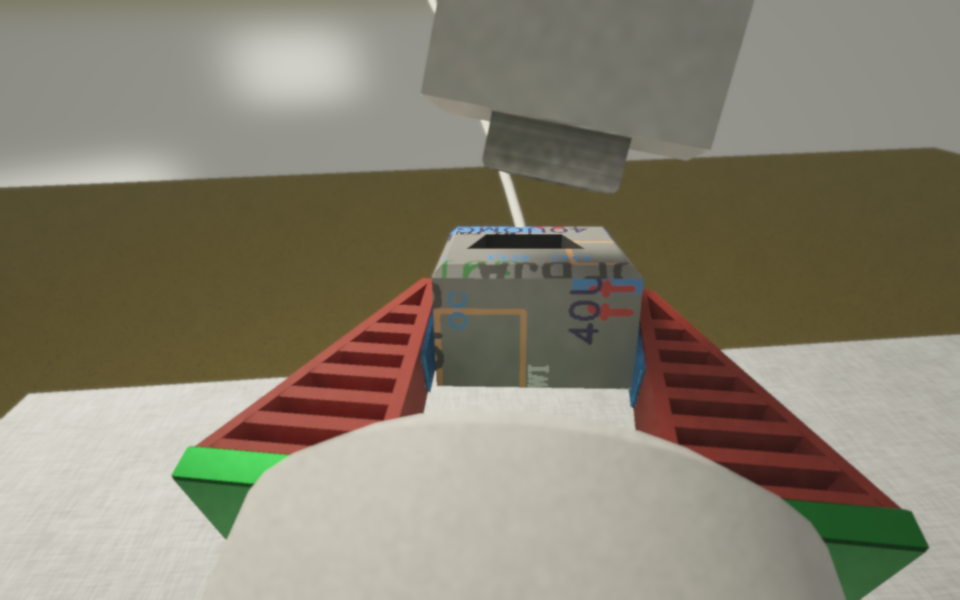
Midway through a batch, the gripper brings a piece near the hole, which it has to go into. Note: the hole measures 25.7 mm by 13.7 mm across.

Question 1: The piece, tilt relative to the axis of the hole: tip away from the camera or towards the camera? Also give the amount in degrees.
towards, 9.8°

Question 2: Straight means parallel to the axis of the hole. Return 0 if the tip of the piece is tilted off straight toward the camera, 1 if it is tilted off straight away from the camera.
0

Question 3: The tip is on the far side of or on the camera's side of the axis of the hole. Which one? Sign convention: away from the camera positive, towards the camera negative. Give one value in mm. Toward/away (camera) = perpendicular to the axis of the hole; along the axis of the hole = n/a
-13

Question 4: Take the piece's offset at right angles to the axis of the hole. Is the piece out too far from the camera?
No

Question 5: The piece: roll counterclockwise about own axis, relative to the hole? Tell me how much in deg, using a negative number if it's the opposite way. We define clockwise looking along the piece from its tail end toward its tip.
-8.2

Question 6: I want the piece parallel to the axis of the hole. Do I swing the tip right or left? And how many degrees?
right, 11.6°

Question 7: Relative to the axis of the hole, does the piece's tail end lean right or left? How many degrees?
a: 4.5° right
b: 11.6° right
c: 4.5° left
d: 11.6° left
b

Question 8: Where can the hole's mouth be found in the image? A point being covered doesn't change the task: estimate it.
(524, 241)

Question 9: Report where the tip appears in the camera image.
(549, 181)

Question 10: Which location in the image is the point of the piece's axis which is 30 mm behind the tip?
(588, 16)

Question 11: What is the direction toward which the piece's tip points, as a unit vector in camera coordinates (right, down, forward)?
[-0.21, 0.96, 0.20]

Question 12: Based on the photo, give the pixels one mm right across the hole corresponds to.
4.4

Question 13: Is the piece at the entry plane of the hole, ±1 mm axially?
no

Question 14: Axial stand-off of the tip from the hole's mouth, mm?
15 mm

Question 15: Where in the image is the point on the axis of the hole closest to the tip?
(525, 173)

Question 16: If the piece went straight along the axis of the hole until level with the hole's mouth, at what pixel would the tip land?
(546, 257)

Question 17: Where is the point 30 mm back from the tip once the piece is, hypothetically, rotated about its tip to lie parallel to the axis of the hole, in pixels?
(555, 6)
